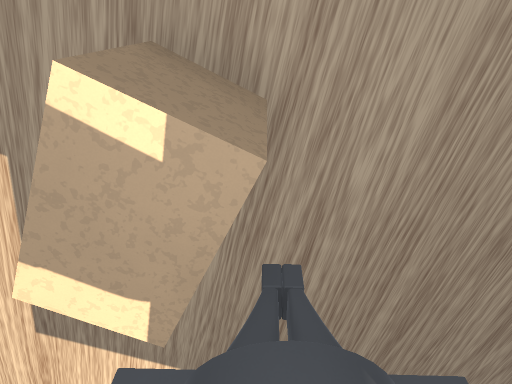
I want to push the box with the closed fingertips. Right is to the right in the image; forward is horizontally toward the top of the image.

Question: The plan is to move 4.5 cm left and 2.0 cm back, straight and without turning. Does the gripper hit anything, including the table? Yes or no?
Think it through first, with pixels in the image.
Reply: Path of the gripper's tip: (280, 280) to (190, 307)
Height above the table: 8.4 cm to 8.4 cm
After 3.7 cm, a finger hits the box at (191, 288).
Answer: Yes

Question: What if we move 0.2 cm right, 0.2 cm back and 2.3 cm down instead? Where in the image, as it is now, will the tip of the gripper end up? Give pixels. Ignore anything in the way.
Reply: (282, 253)

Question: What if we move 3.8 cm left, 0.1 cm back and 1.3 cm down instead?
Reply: (205, 261)

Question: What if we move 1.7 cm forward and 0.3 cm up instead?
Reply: (282, 255)

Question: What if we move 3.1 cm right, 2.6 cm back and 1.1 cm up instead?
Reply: (345, 340)

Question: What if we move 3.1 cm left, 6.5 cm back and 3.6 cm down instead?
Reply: (228, 313)

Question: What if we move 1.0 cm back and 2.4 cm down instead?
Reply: (278, 263)

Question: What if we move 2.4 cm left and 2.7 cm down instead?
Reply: (234, 244)

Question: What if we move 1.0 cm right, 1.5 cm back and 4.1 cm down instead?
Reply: (294, 250)
